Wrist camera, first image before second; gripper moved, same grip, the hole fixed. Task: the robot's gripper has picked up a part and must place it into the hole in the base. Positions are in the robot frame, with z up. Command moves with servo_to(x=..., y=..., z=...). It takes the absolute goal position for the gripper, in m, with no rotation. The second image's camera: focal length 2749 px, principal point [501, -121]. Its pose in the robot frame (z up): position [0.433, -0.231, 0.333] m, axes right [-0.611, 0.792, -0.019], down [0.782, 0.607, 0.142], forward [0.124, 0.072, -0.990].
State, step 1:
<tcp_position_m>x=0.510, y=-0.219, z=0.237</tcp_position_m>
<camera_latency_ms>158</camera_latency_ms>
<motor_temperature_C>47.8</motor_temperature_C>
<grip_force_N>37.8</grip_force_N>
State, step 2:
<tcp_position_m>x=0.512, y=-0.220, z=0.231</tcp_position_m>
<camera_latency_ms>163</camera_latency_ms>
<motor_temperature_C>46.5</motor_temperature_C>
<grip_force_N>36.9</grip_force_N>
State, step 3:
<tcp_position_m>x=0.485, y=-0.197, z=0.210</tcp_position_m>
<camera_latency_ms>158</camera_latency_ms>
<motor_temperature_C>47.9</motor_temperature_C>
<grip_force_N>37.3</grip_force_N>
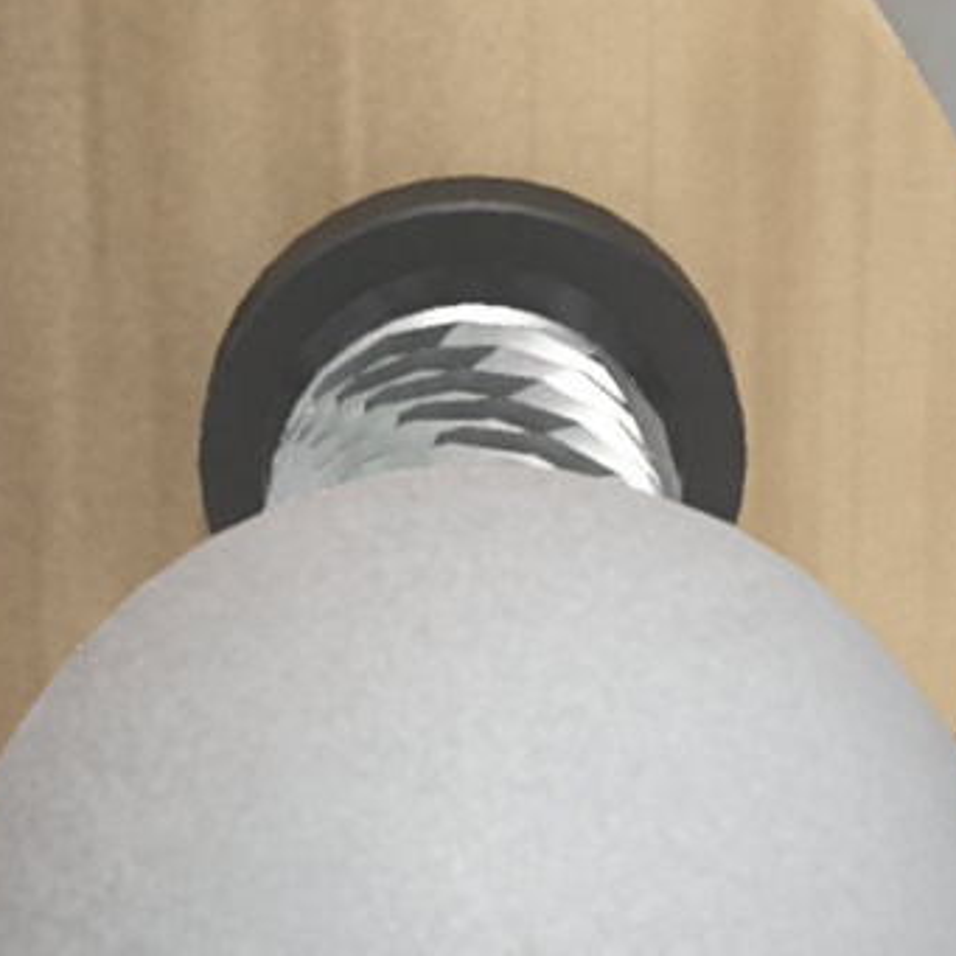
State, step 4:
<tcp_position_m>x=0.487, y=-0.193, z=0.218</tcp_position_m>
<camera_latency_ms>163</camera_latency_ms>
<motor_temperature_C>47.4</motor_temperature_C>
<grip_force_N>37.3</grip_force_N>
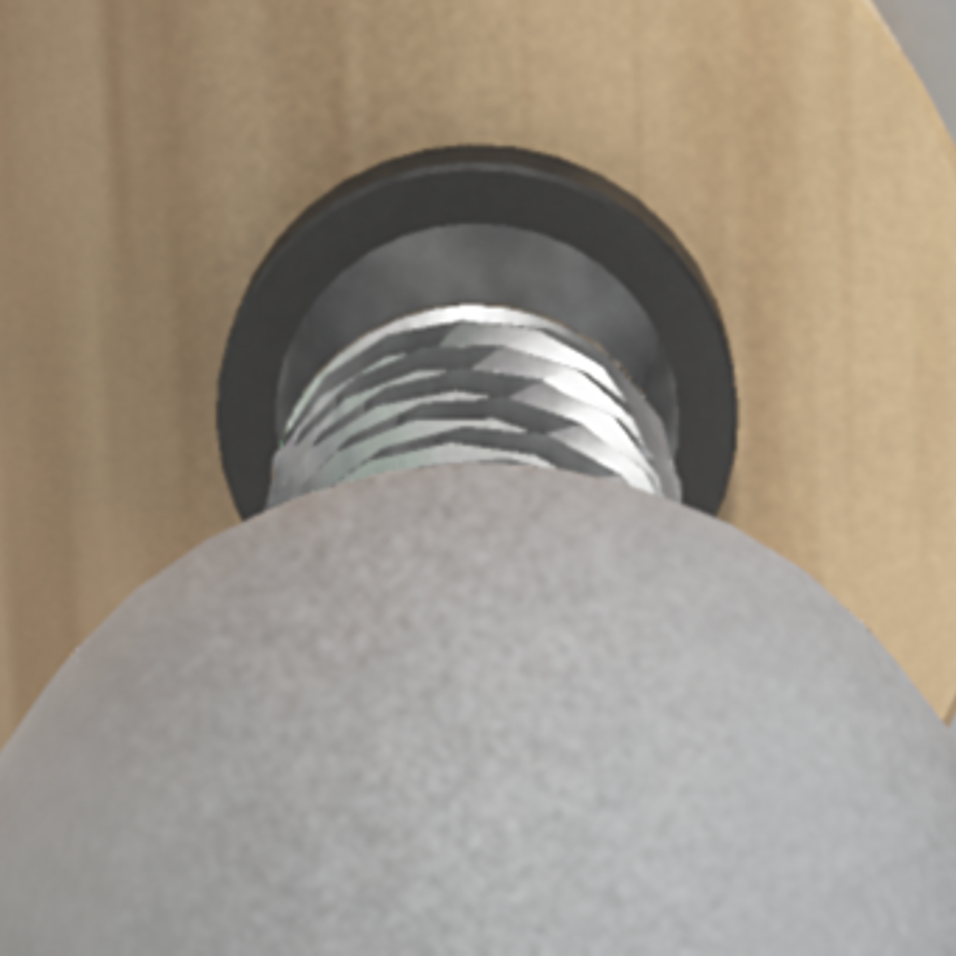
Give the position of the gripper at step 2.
x=0.512, y=-0.220, z=0.231
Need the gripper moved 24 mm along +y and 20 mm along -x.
servo_to(x=0.467, y=-0.169, z=0.218)
